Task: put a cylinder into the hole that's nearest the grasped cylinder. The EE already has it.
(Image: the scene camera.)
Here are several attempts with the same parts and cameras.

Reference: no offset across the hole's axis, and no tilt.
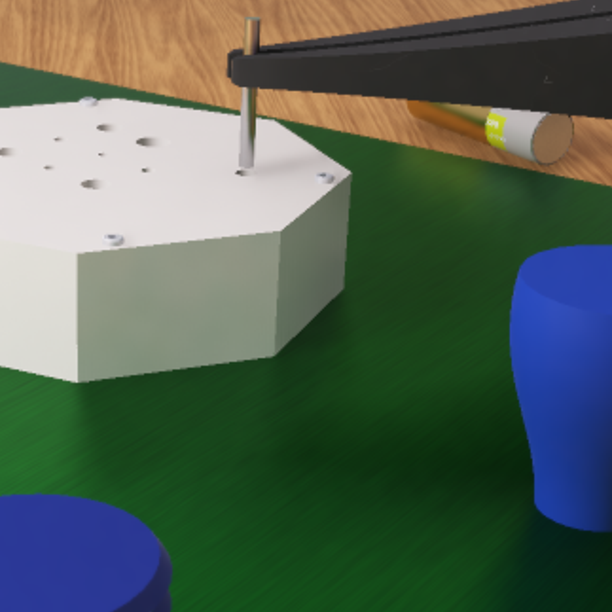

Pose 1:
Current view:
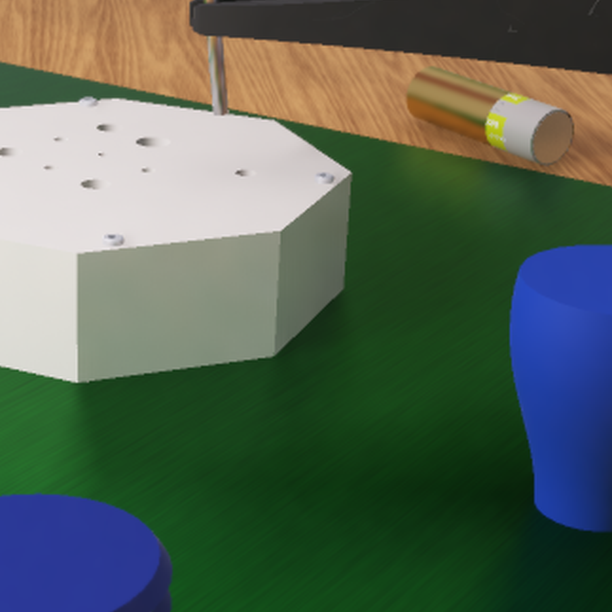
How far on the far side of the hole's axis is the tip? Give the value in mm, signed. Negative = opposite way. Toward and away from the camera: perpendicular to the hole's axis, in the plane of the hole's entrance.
2.6
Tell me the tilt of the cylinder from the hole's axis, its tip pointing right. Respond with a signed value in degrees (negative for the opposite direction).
7
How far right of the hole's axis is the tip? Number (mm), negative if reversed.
-7.8
